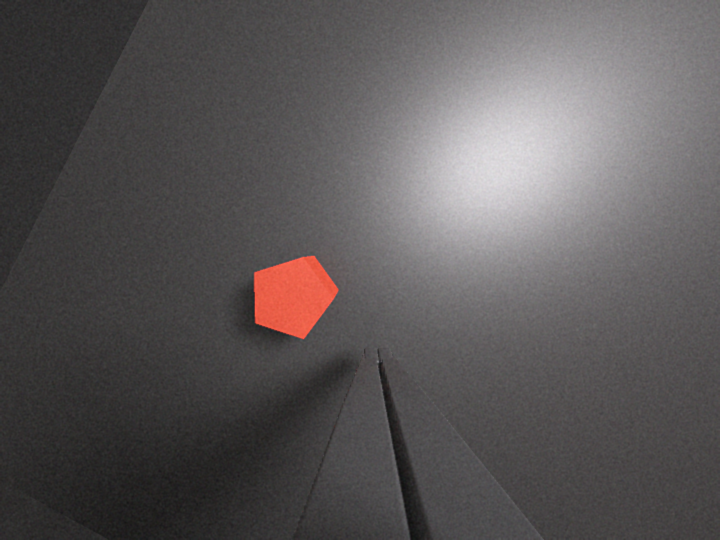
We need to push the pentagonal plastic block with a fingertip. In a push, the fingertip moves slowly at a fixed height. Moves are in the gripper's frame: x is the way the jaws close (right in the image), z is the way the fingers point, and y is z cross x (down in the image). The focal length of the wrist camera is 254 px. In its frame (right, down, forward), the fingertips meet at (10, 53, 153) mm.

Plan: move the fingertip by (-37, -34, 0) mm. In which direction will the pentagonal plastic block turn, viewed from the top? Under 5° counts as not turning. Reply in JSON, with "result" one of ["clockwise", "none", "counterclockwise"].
{"result": "counterclockwise"}

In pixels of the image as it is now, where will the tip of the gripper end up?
(315, 301)
